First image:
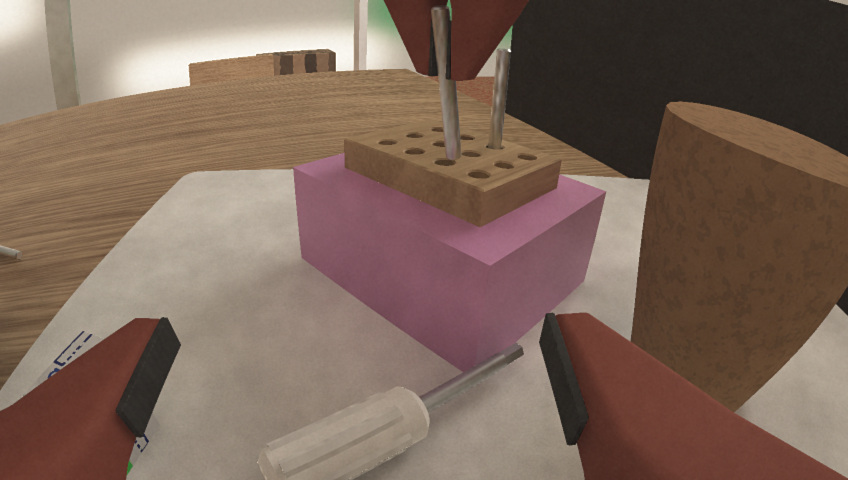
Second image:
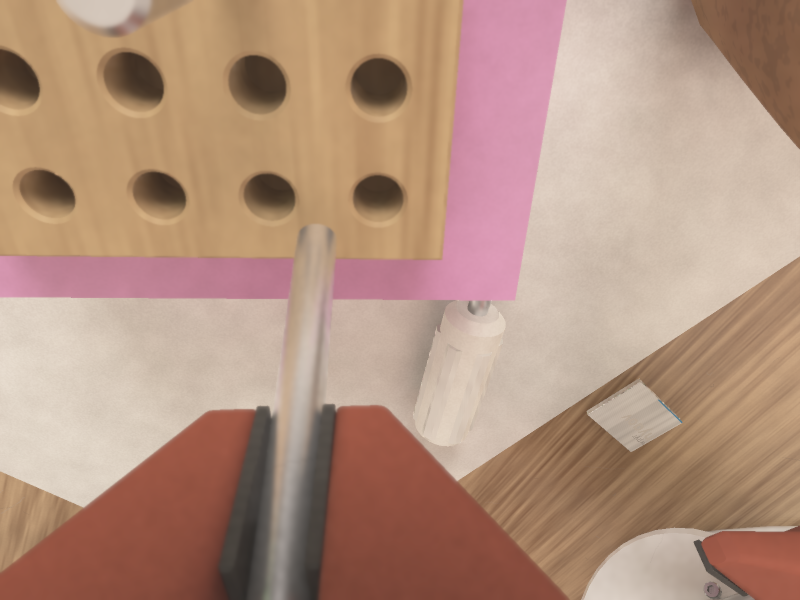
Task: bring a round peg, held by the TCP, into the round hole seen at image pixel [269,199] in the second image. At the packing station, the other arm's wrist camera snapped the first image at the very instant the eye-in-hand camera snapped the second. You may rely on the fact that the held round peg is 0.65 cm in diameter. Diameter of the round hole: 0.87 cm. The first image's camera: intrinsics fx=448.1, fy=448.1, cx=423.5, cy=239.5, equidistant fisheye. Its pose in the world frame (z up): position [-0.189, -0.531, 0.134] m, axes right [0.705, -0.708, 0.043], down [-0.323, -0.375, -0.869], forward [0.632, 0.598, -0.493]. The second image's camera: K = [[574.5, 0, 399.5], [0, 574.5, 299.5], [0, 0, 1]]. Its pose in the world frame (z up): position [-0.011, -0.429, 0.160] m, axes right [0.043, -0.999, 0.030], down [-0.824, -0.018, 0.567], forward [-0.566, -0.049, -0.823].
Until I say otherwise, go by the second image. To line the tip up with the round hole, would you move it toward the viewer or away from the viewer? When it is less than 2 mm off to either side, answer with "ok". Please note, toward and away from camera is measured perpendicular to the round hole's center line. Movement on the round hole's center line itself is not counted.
ok

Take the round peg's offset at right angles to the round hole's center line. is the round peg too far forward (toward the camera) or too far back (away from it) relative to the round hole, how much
too far back, 1.4 mm
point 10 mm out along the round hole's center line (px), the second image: (258, 226)
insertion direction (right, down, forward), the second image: [-0.03, -0.57, 0.82]
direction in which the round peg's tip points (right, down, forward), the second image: [-0.03, -0.74, 0.68]

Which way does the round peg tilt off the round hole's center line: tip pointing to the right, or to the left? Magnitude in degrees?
left, 4 degrees

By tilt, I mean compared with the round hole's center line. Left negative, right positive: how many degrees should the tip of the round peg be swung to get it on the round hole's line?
4°
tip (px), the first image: (453, 157)
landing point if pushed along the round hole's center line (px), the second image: (319, 221)
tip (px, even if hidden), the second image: (317, 236)
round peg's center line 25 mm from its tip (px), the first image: (448, 100)

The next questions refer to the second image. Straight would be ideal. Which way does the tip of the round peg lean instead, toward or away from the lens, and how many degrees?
Toward the lens, 12°

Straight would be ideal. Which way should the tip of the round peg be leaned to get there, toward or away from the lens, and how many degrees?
Away from the lens, 12°
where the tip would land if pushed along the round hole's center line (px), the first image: (453, 169)
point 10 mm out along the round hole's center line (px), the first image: (445, 139)
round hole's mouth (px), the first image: (444, 161)

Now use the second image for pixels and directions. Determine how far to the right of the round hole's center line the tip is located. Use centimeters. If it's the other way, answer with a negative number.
0.92

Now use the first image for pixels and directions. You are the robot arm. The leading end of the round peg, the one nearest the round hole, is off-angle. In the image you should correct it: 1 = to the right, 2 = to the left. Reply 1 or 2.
2
